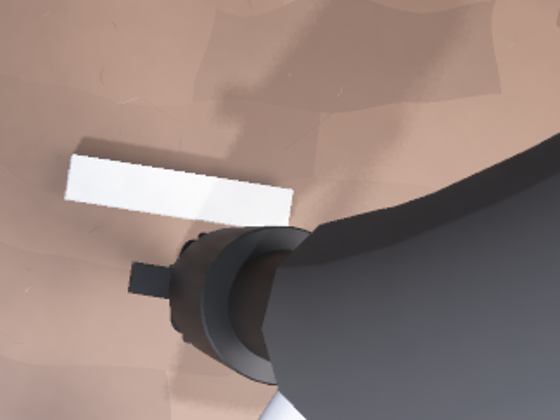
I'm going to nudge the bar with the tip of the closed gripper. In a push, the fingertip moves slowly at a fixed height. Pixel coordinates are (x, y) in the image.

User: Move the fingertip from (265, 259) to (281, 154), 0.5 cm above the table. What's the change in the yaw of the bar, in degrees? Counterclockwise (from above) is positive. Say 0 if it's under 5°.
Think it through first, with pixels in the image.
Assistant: In the image, it goes mostly up.
The center of mass is at (176, 194).
The push's line passes right of the center of mass.
Pushing up, right of the center of mass, turns it counterclockwise.
Answer: 35
